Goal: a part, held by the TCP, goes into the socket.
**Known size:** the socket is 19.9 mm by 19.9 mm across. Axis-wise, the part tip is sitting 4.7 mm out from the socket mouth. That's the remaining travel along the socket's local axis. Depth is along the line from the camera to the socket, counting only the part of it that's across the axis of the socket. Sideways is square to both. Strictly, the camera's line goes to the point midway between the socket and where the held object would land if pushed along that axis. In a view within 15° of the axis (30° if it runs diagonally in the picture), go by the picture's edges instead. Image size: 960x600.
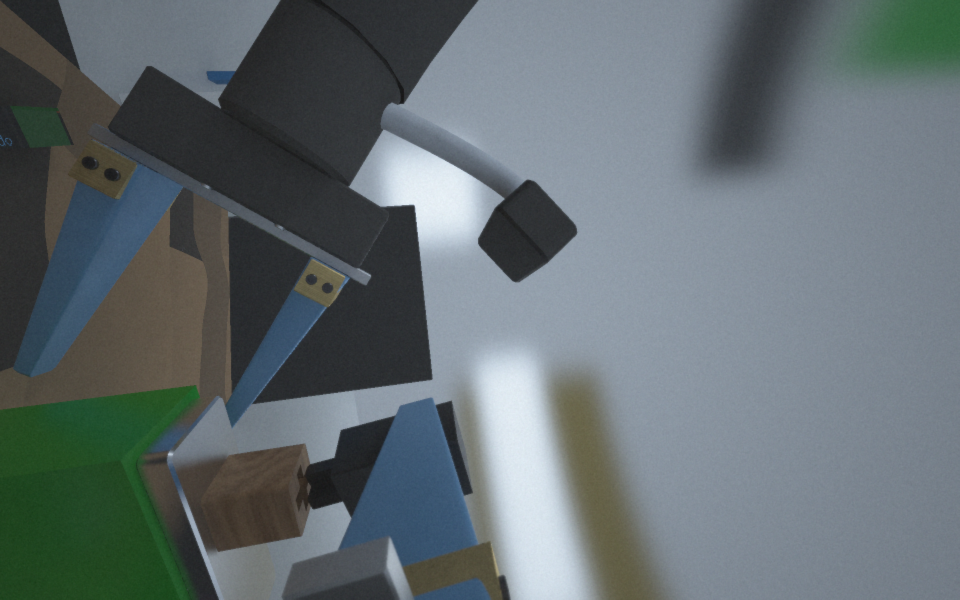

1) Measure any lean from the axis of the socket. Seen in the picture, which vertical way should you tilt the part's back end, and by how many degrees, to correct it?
Down, 5.5°
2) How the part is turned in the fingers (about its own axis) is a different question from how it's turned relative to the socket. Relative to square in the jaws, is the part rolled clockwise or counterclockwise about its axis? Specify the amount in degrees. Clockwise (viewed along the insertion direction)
6.4° counterclockwise
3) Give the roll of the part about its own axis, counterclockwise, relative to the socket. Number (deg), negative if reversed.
5.4
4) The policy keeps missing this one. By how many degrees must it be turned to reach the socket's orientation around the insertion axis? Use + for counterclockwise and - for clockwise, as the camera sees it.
-5.4°
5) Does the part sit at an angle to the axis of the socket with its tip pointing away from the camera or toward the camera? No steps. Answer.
Away
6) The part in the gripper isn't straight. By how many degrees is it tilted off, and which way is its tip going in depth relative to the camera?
7.3°, tip away from the camera
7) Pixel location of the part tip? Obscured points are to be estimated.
(314, 485)
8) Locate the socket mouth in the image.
(303, 487)
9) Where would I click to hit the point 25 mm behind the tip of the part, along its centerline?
(371, 470)
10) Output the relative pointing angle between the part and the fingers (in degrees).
90.0
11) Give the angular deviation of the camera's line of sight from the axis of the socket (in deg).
73.1
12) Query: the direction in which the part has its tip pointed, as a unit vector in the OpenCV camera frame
[-0.97, 0.24, -0.07]
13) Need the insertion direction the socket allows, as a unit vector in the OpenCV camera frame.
[-0.98, 0.10, -0.15]
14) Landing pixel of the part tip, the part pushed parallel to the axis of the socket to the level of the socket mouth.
(303, 487)
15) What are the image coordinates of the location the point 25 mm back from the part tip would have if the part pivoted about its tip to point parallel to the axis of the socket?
(373, 475)
